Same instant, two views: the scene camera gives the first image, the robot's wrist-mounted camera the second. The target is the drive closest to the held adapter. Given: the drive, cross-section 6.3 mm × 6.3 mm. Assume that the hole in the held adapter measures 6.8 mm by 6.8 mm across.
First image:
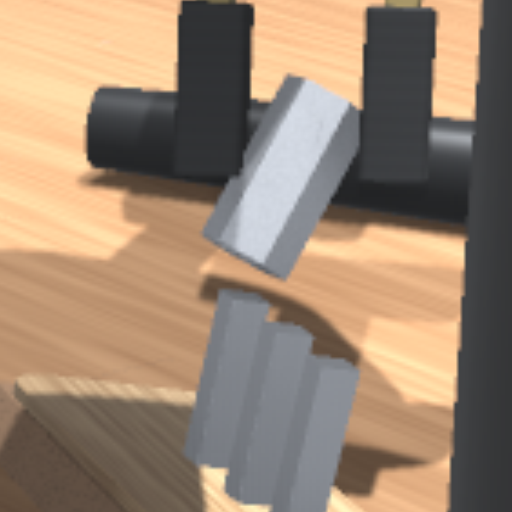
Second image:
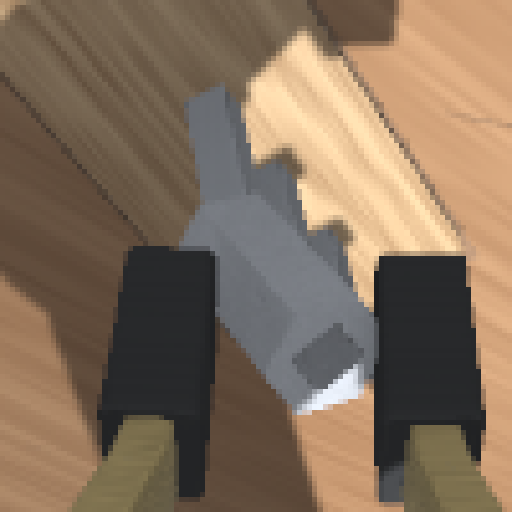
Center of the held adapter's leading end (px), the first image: (242, 258)
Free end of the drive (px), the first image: (245, 296)
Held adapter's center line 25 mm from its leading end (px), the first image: (321, 112)
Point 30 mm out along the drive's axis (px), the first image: (289, 102)
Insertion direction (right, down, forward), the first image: [-0.20, 0.91, 0.36]
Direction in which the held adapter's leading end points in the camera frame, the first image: [-0.48, 0.87, 0.12]
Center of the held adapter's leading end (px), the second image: (229, 243)
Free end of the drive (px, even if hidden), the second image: (240, 239)
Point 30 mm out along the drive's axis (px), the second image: (277, 423)
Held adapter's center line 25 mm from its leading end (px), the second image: (317, 345)
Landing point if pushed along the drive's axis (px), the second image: (224, 216)
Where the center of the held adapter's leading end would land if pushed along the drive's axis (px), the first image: (236, 288)

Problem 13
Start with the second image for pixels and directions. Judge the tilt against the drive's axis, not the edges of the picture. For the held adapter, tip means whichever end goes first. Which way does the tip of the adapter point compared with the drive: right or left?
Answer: Left

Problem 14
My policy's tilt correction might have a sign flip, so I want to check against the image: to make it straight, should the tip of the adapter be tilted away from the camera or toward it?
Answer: The tip should be tilted toward the camera.

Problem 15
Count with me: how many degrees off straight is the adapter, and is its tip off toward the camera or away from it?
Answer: 14 degrees, away from the camera.

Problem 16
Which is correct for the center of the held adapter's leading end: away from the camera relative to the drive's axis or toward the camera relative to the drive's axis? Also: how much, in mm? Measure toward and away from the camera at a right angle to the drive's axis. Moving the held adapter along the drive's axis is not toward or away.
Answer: Toward, 4.7 mm

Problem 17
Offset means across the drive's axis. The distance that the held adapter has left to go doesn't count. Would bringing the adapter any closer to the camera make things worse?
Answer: Yes
